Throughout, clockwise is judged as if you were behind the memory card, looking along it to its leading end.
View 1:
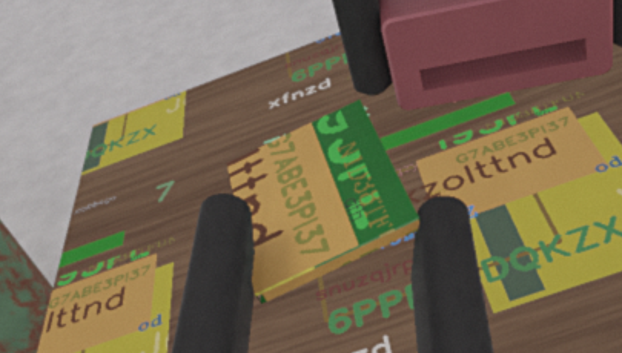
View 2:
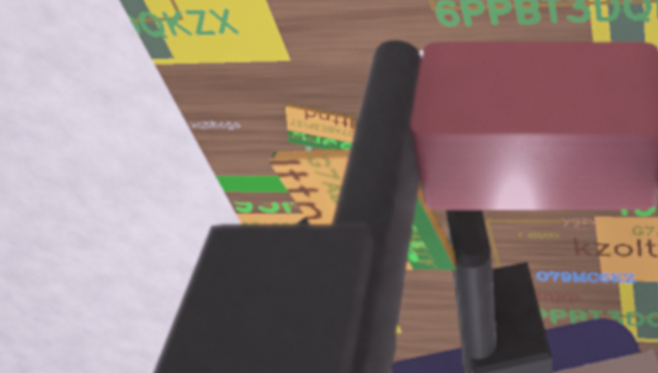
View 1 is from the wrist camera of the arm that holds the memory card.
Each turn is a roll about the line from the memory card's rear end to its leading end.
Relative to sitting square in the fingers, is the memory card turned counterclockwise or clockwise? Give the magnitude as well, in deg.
Counterclockwise, 23°
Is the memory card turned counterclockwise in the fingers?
Yes
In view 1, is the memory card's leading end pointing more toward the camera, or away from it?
Away
